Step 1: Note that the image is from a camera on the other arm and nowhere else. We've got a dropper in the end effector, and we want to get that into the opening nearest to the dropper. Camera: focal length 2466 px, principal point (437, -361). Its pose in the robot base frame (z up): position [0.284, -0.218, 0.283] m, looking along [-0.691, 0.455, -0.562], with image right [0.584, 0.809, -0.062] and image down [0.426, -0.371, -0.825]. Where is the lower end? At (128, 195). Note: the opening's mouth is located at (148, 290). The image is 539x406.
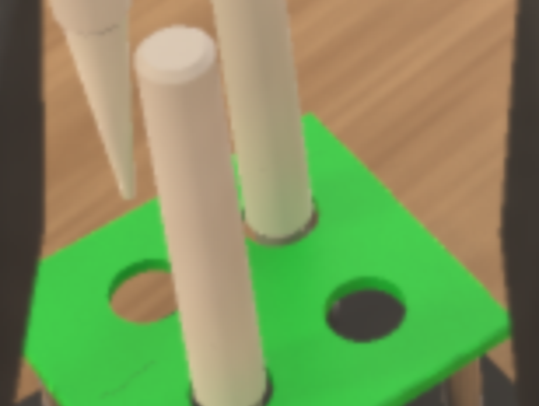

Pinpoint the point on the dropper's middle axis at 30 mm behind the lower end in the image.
(97, 32)
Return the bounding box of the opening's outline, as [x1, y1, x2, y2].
[107, 258, 189, 323]
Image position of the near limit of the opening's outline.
(154, 322)
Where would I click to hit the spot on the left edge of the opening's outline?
(107, 300)
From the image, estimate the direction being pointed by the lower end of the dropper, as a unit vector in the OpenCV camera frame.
[0.04, 0.76, 0.65]
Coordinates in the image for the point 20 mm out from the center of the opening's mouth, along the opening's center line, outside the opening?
(127, 180)
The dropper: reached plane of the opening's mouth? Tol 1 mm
no
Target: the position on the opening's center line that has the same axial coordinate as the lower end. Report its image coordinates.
(127, 180)
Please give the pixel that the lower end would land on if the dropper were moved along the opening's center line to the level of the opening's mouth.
(149, 305)
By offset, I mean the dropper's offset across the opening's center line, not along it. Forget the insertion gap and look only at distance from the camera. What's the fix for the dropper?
Move it away from the camera.
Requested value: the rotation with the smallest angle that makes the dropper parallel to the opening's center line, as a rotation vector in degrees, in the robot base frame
[-2, -6, 0]
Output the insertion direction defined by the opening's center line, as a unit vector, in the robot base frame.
[0.00, 0.00, -1.00]
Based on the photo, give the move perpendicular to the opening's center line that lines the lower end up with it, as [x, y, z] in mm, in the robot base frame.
[-2.2, 1.1, 0.0]
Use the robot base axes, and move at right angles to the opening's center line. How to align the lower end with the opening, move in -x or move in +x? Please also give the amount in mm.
-x, 2.2 mm
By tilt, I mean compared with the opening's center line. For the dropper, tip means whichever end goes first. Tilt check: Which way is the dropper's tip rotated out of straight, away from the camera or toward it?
The tip is rotated 6° away from the camera.
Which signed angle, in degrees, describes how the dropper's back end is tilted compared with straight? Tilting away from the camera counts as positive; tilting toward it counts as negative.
-6°
